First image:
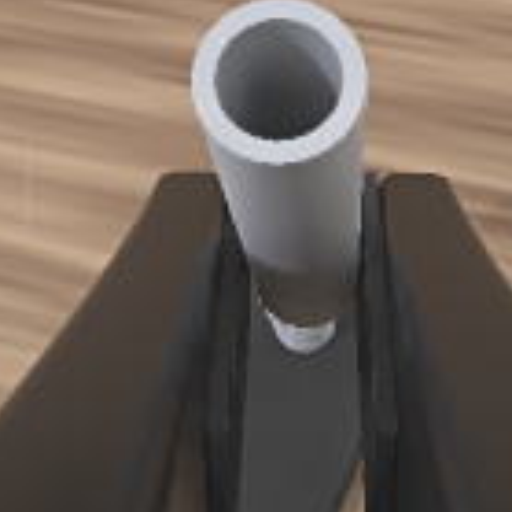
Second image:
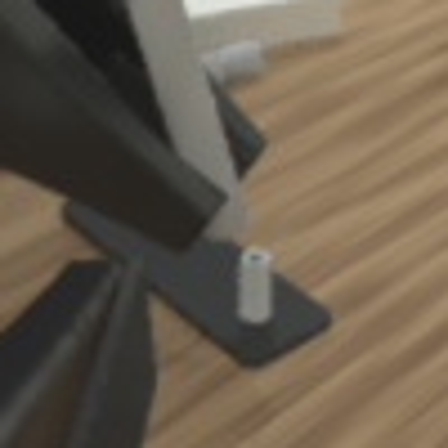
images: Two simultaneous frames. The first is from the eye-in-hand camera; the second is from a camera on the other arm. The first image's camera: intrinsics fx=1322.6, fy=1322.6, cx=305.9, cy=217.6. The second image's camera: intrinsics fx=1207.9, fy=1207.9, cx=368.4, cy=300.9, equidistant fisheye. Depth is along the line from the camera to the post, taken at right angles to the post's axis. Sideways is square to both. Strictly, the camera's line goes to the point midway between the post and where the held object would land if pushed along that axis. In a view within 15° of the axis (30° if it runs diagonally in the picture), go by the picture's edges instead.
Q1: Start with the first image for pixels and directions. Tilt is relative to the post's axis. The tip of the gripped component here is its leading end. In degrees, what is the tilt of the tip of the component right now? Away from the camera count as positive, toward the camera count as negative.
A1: +14°
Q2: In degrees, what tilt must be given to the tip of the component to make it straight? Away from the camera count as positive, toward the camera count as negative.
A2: -14°
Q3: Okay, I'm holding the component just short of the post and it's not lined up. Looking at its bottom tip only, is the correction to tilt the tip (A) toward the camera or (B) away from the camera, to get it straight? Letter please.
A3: A
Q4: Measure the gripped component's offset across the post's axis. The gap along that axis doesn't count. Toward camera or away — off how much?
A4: 5.1 mm toward the camera.
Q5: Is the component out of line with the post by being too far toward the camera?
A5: Yes
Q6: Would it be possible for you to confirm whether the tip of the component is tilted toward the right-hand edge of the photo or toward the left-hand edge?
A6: It is tilted toward the left-hand edge.
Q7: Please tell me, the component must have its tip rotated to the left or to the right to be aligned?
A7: To the right.
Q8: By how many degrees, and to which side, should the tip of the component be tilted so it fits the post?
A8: 2° to the right
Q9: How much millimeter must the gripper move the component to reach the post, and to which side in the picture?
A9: 1.7 mm to the left
